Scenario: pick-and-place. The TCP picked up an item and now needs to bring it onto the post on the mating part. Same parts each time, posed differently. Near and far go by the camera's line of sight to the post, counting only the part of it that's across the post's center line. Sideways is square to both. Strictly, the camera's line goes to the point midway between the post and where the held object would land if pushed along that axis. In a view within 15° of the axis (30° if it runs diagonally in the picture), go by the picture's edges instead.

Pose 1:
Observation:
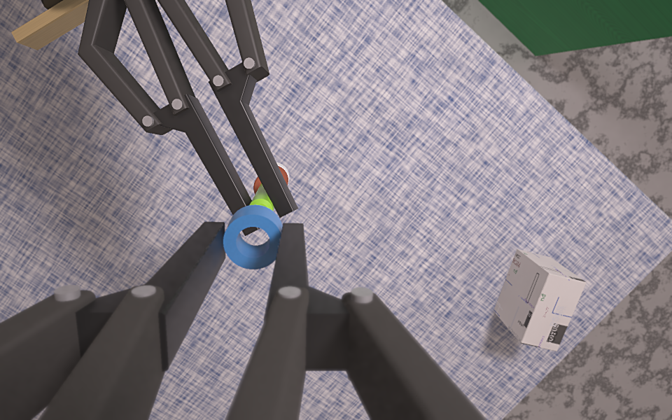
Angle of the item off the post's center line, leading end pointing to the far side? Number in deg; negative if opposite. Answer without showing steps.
-1
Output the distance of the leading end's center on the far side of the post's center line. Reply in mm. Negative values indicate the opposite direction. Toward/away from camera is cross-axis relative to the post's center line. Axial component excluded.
-1.1

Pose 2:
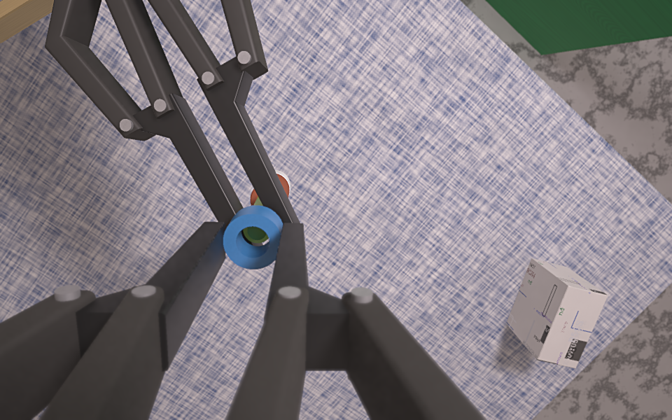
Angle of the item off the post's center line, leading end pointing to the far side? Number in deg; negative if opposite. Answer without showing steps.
0
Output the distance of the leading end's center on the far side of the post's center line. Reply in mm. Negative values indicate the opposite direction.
0.0

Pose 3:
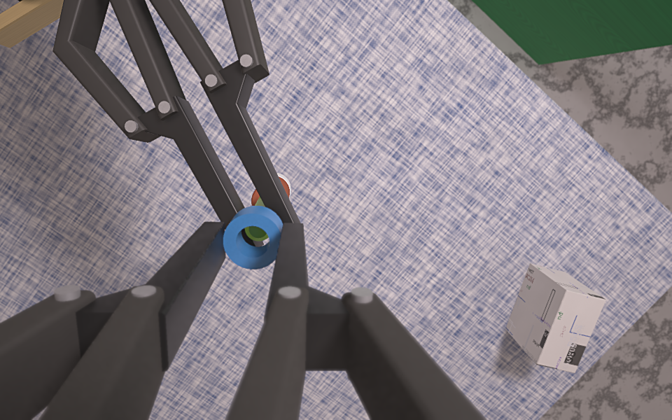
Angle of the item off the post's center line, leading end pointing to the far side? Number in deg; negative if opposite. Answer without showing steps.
0
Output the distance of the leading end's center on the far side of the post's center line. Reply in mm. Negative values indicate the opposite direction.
-0.2

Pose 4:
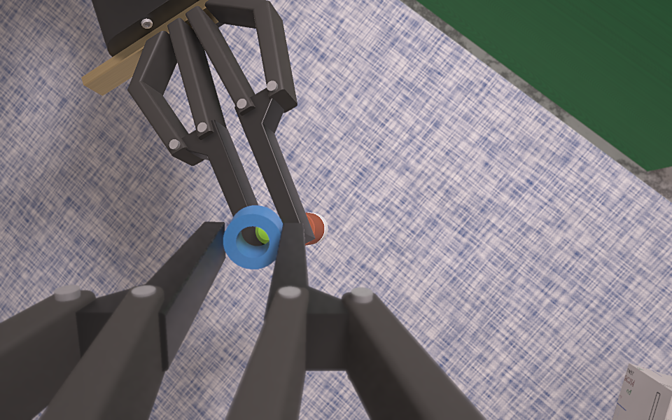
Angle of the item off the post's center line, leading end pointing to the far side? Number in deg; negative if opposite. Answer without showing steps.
+12
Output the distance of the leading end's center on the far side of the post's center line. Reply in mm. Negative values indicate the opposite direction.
-0.1

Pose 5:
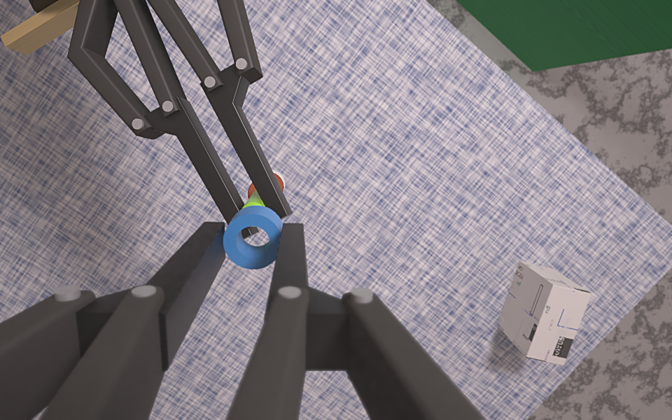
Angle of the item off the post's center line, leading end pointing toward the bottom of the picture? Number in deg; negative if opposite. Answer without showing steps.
-2
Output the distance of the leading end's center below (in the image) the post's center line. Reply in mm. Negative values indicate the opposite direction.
+0.8

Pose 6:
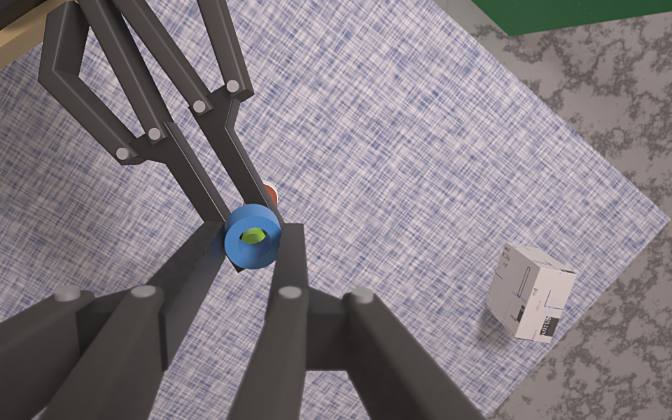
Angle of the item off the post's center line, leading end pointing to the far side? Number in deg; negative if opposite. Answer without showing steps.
-3
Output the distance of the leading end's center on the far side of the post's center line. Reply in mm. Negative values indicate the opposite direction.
-11.2

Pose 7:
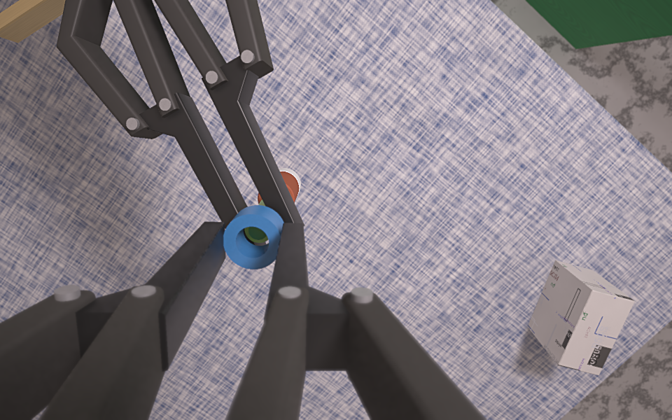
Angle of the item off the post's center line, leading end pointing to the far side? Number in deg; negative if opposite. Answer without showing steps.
0

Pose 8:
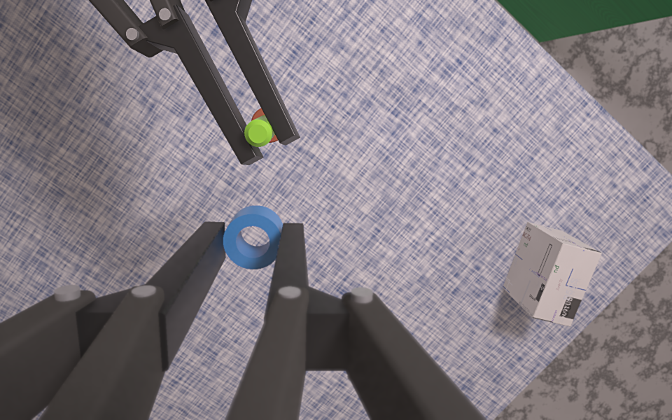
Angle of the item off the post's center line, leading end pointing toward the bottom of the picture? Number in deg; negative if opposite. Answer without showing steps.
0
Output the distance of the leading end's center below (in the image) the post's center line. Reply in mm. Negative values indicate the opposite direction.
+33.3
